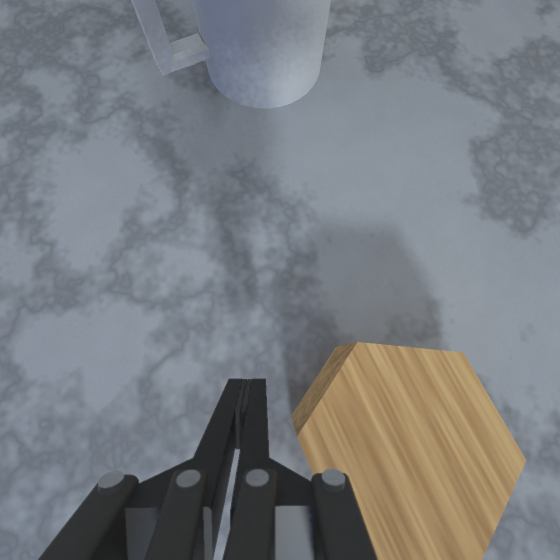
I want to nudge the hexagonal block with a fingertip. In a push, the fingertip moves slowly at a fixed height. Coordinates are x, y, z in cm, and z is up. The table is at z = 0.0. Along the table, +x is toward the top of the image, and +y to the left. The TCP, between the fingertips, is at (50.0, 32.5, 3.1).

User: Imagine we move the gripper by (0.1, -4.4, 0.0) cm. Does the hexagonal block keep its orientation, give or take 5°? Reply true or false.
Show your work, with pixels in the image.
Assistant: The push goes from (247, 394) to (363, 392).
In the image, it goes mostly right.
The center of mass is at (389, 434). Projected to the push's height, it's at (400, 441).
The push's line passes above the center of mass.
Pushing right, above the center of mass, turns it clockwise.
Answer: false
